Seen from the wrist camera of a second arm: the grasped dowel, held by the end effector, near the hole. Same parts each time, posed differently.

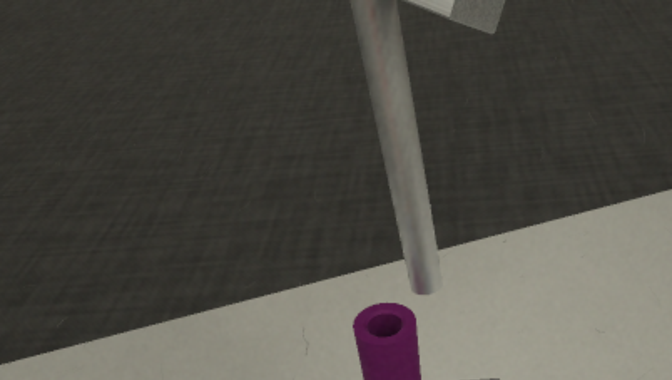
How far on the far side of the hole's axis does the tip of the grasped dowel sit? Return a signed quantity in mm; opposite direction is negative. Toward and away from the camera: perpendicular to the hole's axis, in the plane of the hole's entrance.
+8
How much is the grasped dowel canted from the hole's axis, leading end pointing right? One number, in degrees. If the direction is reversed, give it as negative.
+5.8
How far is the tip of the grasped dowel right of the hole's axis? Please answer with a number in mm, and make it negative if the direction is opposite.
+8
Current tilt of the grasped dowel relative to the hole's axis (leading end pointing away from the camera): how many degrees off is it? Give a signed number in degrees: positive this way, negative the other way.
-6.5

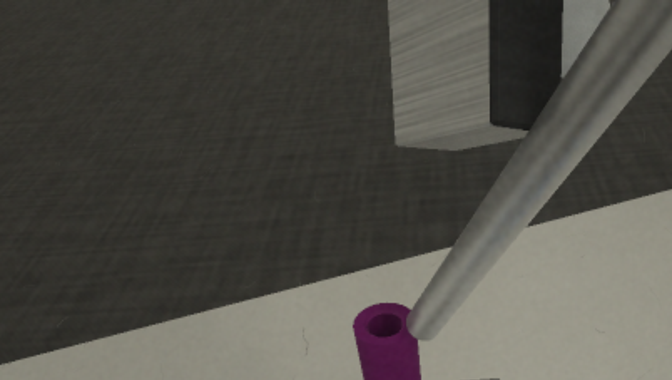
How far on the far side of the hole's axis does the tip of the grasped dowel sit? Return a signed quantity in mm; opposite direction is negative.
-4
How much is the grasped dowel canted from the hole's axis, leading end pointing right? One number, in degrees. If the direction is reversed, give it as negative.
-19.7
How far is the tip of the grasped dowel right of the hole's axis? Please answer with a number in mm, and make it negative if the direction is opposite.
+6
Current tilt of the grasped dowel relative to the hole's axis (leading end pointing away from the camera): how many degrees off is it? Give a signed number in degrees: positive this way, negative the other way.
+23.7

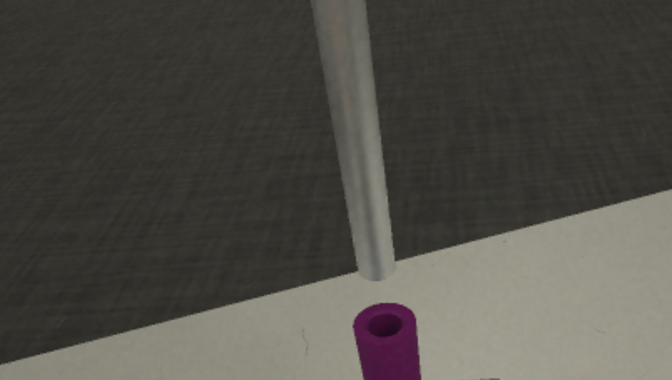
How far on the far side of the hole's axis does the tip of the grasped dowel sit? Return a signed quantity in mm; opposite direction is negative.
0
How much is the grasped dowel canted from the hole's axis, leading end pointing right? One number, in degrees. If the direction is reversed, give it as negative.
0.0
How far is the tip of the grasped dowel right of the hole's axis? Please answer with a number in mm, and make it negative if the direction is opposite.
0
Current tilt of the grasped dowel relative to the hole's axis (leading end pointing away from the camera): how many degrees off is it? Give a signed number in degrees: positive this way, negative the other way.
0.0
